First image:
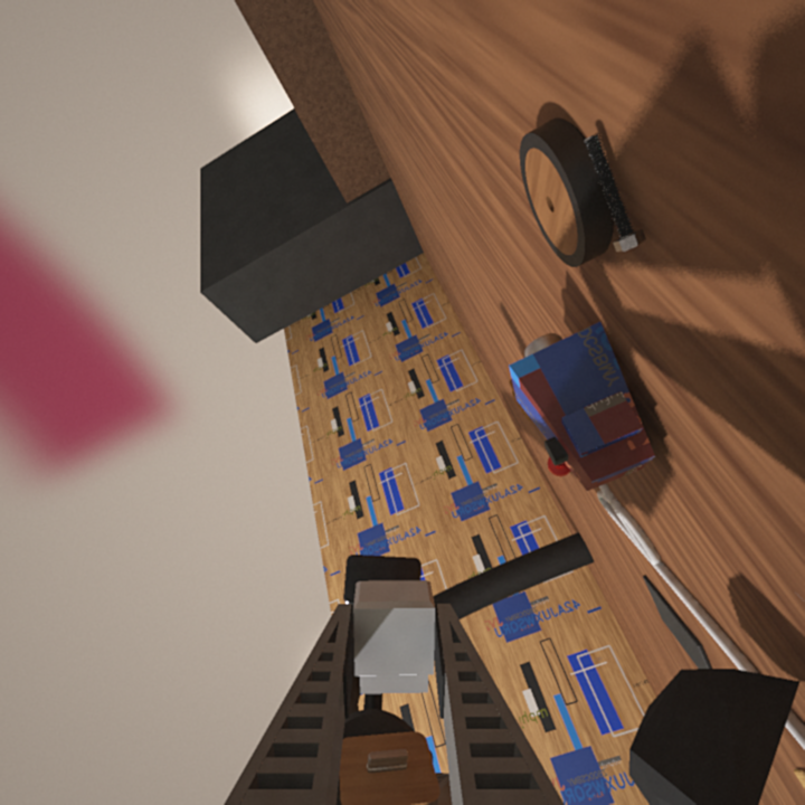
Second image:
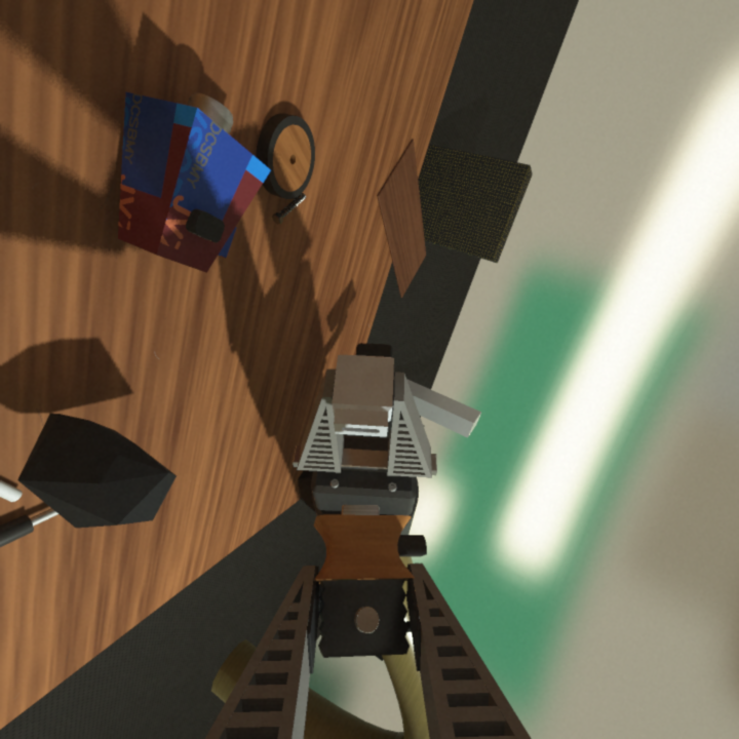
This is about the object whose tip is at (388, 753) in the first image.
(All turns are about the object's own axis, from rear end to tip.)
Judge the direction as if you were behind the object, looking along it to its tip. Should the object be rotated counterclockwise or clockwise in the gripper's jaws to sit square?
Counterclockwise
